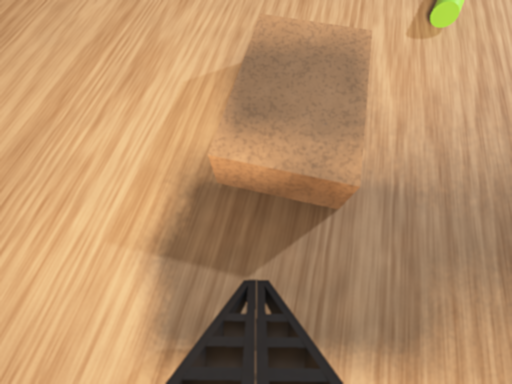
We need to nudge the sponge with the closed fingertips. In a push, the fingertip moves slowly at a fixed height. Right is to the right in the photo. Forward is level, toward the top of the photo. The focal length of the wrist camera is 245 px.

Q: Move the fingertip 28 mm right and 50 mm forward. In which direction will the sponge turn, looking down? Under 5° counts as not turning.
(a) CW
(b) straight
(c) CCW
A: c
